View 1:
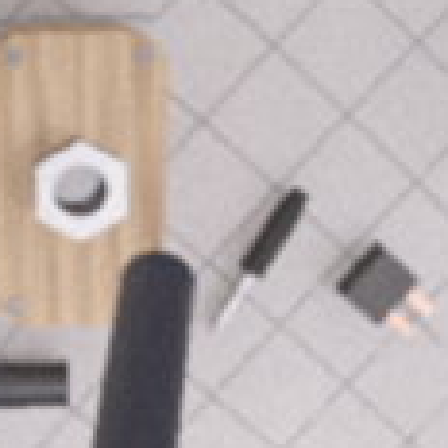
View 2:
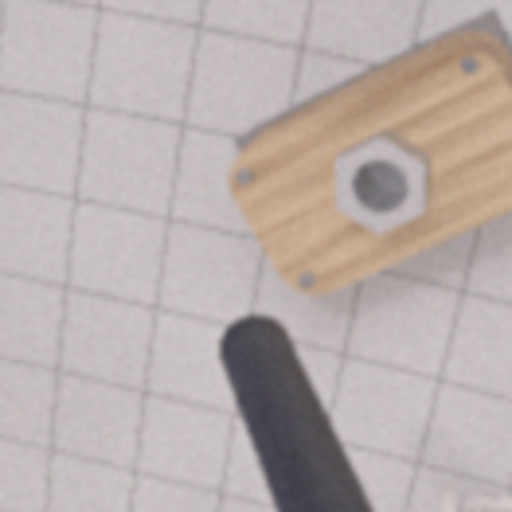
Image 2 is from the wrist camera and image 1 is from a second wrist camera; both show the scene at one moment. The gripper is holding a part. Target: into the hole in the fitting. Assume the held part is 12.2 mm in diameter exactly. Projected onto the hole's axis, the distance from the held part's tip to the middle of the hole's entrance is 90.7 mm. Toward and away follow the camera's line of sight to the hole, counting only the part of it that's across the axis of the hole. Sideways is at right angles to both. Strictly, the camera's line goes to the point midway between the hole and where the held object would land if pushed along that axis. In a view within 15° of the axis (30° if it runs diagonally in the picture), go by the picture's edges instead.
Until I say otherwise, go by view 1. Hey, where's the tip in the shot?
(158, 280)
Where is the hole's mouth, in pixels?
(81, 191)
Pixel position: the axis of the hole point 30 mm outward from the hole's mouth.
(97, 222)
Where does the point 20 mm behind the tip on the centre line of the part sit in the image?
(147, 359)
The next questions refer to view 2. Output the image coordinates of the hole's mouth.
(380, 186)
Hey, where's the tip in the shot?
(254, 347)
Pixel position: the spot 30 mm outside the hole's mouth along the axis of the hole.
(354, 228)
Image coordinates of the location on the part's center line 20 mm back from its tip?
(277, 400)
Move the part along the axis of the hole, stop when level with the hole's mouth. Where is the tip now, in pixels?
(356, 187)
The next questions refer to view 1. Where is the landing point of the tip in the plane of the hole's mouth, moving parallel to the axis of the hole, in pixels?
(91, 169)
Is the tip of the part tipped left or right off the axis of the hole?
right
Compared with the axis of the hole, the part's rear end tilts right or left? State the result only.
left
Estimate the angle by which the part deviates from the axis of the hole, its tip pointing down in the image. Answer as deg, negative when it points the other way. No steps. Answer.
-20
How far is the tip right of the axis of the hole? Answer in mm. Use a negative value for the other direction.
2.3
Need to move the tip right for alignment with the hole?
no
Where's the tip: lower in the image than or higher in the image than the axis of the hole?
higher
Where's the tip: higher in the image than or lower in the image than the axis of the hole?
higher
